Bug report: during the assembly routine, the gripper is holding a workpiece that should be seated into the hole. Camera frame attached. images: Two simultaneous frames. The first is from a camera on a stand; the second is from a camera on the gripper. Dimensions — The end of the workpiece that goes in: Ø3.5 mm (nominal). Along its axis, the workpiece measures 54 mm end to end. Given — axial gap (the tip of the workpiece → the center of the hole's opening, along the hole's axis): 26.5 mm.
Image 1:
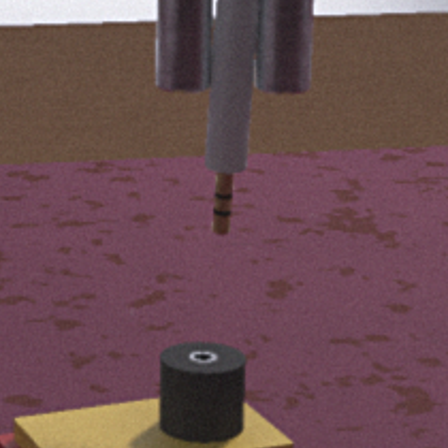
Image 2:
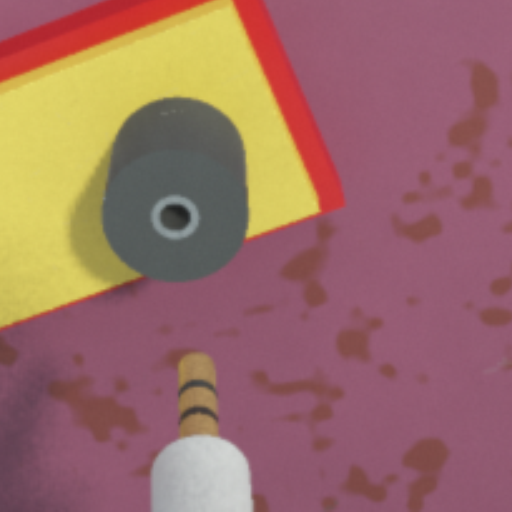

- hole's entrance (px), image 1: (203, 357)
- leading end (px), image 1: (220, 233)
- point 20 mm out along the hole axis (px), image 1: (205, 262)
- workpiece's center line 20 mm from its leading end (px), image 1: (227, 137)
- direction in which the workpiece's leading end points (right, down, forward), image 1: [-0.04, 0.95, 0.31]
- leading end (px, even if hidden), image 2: (196, 364)
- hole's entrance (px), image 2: (175, 217)
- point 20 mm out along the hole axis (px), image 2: (169, 316)
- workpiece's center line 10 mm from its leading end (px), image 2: (199, 440)
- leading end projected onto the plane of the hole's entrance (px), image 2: (199, 223)
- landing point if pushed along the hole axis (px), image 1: (217, 358)
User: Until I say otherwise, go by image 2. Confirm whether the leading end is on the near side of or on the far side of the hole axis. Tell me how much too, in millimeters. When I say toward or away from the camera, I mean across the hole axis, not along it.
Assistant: 1 mm to the far side
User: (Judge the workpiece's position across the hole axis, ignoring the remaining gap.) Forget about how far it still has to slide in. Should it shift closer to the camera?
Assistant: Yes
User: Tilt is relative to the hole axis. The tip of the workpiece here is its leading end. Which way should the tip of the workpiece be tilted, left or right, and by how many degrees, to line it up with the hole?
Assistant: Right, 2 degrees
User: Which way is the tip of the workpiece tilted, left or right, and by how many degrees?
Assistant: Left, 2 degrees
